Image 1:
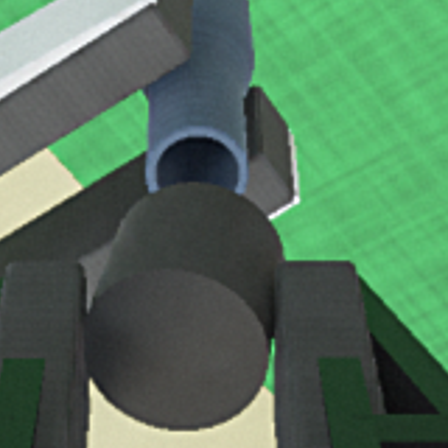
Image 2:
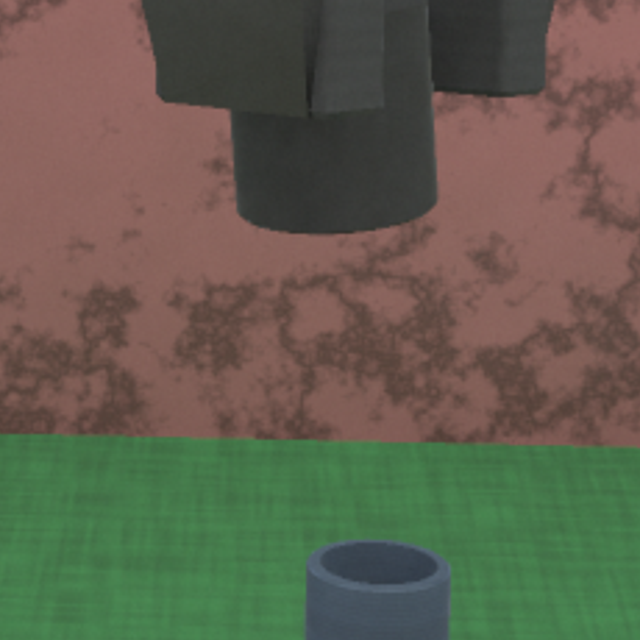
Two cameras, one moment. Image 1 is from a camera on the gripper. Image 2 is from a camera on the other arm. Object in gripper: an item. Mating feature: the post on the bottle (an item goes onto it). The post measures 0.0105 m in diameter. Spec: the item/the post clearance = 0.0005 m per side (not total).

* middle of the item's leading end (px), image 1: [199, 258]
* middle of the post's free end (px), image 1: [197, 173]
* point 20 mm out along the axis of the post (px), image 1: [199, 270]
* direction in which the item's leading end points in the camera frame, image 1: [0.16, -0.45, 0.88]
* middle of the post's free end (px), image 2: [378, 562]
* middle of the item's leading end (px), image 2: [337, 206]
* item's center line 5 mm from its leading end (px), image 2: [333, 140]
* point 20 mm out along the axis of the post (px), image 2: [385, 289]
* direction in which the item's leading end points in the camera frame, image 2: [0.07, 0.99, 0.12]
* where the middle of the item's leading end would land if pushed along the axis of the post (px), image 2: [328, 548]
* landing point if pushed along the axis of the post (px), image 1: [196, 134]

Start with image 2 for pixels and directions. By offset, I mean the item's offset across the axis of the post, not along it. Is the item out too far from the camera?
Yes

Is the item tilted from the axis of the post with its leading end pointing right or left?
right

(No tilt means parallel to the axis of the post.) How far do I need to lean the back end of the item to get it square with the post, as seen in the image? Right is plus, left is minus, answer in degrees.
5°

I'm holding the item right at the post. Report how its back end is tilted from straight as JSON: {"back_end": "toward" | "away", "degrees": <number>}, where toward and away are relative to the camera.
{"back_end": "toward", "degrees": 7}
